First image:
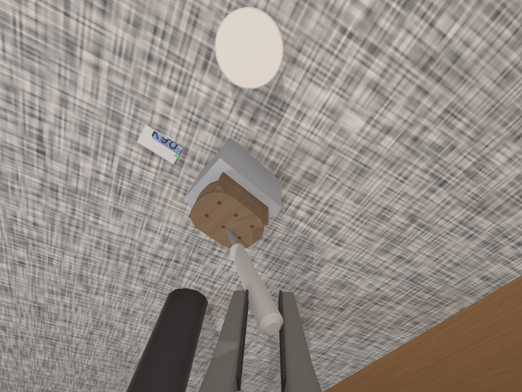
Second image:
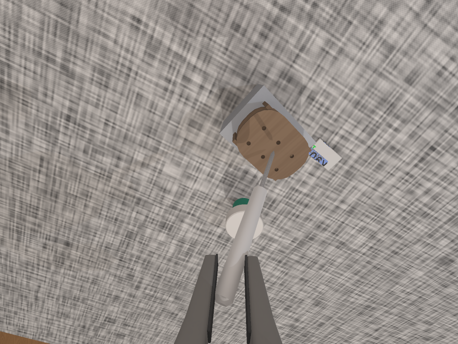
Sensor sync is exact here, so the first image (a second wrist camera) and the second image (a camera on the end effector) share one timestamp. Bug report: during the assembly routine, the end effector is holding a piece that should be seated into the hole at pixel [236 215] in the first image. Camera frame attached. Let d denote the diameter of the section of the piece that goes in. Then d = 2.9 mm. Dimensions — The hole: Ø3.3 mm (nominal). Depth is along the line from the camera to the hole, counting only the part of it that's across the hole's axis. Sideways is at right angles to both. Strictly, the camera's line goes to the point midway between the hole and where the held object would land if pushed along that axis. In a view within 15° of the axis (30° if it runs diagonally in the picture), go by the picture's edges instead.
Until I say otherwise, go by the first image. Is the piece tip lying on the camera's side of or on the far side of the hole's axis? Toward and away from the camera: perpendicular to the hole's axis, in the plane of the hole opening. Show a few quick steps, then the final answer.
The first image: tip at (226, 227), hole at (236, 215)
The second image: tip at (273, 150), hole at (263, 156)
Let g be the gap along the axis, d the offset away from the first image's camera, and s the offset to the right in the first image
s ≈ -4.8 mm
In the first image it looks 10.9 mm out along the axis: 0.6 g + 0.8 d + 0.02 s = 10.9
In the second image it looks -1.7 mm out along the axis: 0.38 g - 0.75 d - 0.54 s = -1.7
Solving: g = 6.4 mm, d = 9.0 mm
So: Far side

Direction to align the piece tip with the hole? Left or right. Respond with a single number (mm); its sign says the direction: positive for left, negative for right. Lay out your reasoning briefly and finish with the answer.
Tip at (226, 227), hole at (236, 215)
Gap along the axis ≈ 6.4 mm
Pushed straight in, it lands at (228, 222)
Its miss has a component of 6.2 px left
Scale that way ≈ 1.29 px/mm
Offset = 6.2 / 1.29 = 4.8 mm
So: -4.8

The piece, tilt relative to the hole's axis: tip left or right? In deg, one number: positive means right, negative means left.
-13

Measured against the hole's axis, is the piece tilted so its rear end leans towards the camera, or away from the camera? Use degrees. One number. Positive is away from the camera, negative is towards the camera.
-24
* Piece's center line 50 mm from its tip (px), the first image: (240, 257)
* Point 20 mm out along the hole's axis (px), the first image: (232, 232)
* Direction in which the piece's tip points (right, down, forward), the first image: [-0.31, -0.18, 0.93]
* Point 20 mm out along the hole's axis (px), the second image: (266, 167)
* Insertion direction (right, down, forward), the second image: [0.02, -0.42, 0.91]
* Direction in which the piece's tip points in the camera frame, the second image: [0.34, -0.67, 0.66]
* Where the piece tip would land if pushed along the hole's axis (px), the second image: (272, 148)

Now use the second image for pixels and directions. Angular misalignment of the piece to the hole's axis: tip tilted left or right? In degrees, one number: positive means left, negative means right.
-26

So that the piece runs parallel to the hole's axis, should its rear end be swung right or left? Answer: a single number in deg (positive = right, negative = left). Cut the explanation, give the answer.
26

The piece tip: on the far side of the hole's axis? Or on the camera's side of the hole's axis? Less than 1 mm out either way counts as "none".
Camera's side
